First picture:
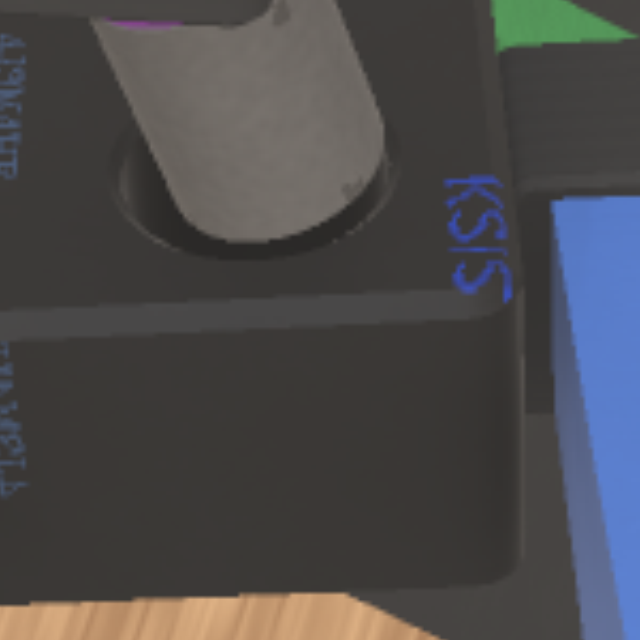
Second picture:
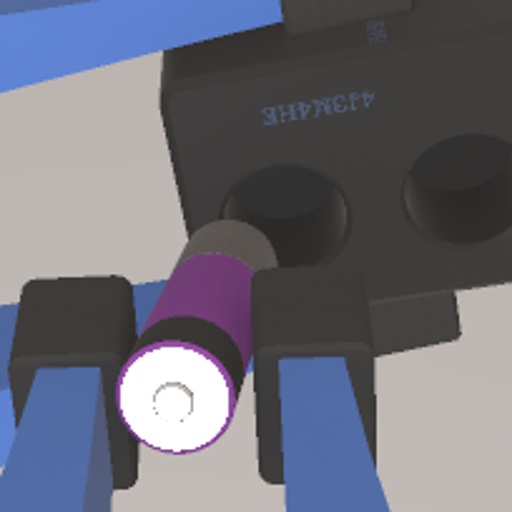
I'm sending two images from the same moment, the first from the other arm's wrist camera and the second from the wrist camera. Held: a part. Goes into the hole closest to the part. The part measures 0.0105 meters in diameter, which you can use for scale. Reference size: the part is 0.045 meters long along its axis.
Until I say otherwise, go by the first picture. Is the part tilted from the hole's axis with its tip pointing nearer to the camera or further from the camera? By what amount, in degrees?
Further, 3°

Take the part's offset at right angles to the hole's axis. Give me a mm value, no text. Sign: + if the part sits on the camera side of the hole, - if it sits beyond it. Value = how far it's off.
6.6

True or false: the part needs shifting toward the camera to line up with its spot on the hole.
False

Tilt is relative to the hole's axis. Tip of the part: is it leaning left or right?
Right.
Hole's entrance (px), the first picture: (253, 162)
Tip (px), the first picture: (280, 164)
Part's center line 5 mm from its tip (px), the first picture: (248, 91)
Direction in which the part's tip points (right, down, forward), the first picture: [0.33, 0.69, 0.64]
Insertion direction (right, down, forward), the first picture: [0.09, 0.77, 0.63]
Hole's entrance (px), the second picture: (285, 221)
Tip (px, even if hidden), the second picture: (229, 265)
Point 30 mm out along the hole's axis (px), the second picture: (293, 363)
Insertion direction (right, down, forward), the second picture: [0.08, -0.49, 0.87]
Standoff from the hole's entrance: 5.2 mm
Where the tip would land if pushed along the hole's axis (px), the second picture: (229, 242)
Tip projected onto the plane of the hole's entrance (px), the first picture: (286, 247)

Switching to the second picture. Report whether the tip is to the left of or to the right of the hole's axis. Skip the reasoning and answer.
Left

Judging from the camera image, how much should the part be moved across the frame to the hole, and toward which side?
6.2 mm toward the right

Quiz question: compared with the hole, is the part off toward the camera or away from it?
Away from it
